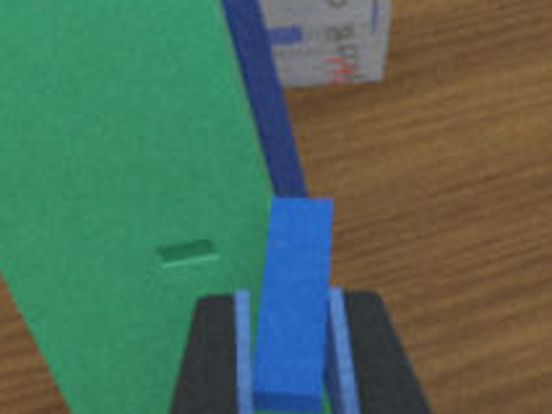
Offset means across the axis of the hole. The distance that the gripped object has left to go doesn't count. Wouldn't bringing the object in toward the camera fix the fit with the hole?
No

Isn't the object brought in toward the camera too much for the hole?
Yes

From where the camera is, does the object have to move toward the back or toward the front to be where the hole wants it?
back

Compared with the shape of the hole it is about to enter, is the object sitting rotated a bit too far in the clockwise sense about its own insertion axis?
Yes

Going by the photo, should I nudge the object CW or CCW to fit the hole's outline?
Nudge it 11.8° CCW.

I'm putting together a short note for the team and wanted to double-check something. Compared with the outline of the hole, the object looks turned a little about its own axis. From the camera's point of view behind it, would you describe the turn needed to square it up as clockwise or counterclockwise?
Counterclockwise

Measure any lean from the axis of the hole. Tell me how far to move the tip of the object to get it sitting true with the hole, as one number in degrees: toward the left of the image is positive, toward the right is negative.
5.4°

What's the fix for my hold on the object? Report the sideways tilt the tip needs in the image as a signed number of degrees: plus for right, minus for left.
-5.4°

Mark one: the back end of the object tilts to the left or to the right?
left

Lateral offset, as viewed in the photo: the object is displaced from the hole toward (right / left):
Right

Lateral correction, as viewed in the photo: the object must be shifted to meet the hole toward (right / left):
Left

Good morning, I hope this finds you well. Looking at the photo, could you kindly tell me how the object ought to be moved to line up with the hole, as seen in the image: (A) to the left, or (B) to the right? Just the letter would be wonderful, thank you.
A
